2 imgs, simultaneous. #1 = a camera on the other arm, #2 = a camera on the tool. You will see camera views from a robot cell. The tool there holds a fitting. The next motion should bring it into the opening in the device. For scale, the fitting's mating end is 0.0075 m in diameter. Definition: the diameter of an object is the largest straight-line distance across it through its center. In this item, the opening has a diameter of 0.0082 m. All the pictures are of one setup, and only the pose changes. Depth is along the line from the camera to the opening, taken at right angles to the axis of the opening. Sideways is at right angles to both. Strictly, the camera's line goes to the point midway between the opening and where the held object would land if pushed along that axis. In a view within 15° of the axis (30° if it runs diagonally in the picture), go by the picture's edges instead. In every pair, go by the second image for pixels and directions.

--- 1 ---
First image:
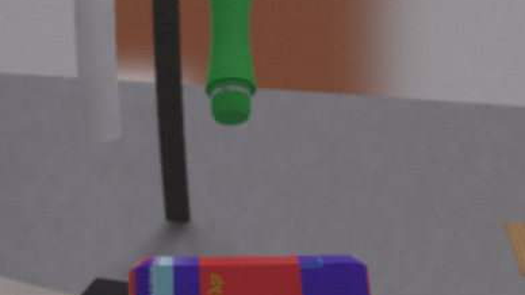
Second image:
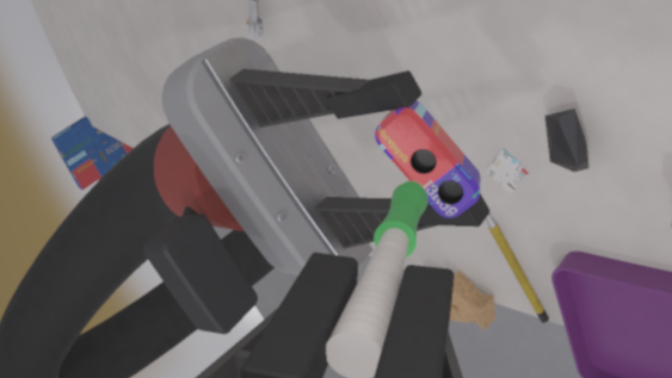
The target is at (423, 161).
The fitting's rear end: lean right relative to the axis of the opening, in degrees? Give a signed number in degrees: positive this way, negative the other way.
0
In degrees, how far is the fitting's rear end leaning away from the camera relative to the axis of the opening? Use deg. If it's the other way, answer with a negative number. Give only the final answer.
0
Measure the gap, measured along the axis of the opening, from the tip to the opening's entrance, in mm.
28.5 mm

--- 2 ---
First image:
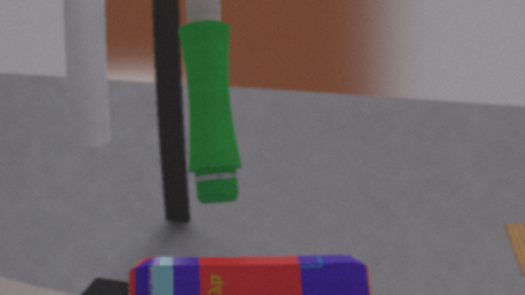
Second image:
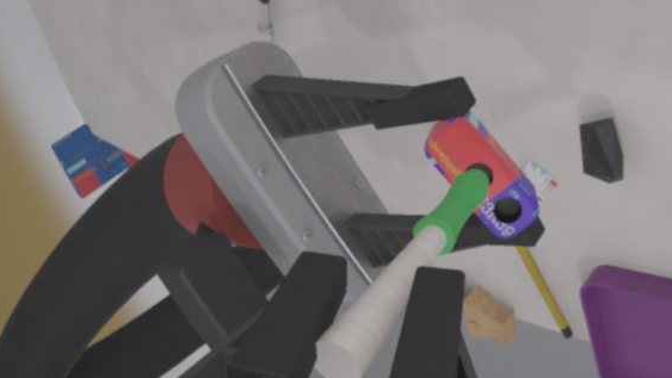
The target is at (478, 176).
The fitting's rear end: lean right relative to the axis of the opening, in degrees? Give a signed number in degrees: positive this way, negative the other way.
-16
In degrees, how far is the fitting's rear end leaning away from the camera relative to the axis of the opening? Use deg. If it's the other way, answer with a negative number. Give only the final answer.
+7
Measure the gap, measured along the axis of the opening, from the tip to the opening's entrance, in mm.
12.5 mm

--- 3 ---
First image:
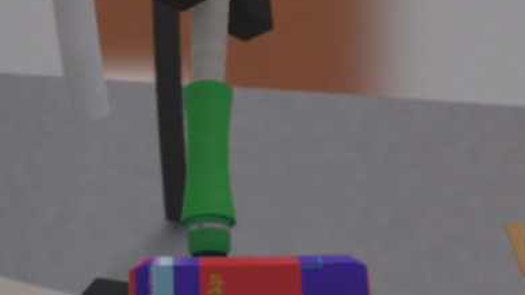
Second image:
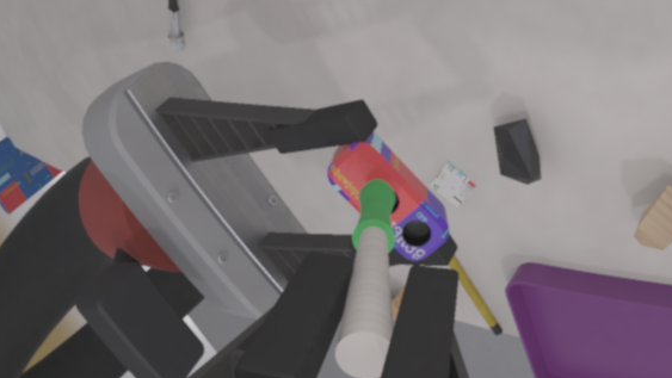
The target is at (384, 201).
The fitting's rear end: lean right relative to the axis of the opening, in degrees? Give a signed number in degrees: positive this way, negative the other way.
+1
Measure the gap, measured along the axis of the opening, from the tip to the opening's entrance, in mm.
2.6 mm

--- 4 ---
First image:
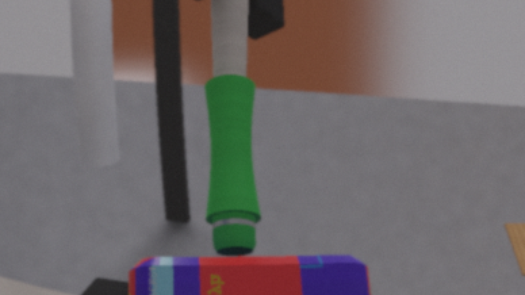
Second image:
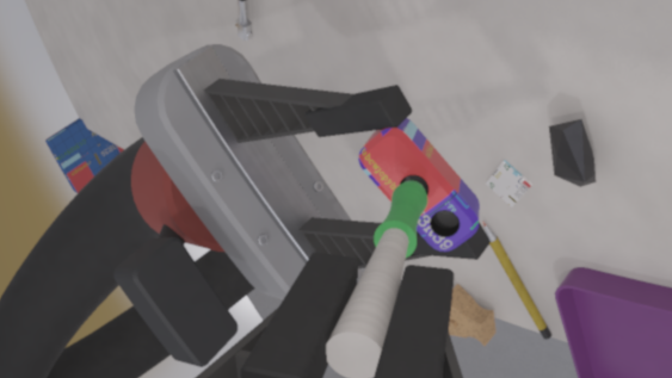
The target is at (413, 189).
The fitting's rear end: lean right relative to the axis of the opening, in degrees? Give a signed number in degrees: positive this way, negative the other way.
0
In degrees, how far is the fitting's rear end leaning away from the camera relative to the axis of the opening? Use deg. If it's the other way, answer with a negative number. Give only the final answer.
0
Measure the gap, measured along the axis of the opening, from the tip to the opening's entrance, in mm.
2.8 mm

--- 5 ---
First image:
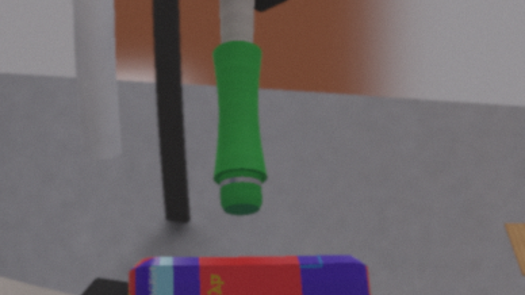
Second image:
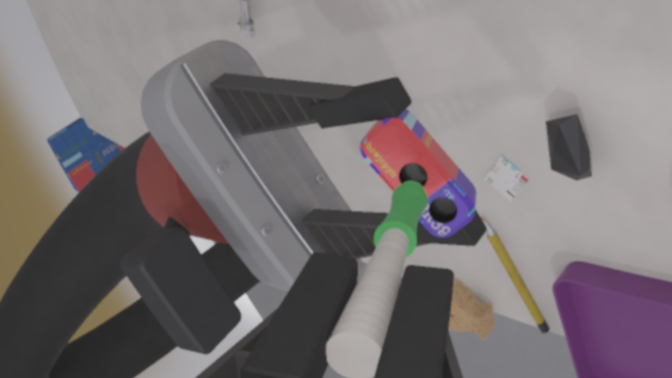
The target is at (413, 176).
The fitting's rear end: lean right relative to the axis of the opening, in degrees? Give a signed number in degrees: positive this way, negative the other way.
0
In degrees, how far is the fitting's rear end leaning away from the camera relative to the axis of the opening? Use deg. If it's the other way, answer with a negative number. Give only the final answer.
0
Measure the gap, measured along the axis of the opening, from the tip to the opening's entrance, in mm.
10.5 mm
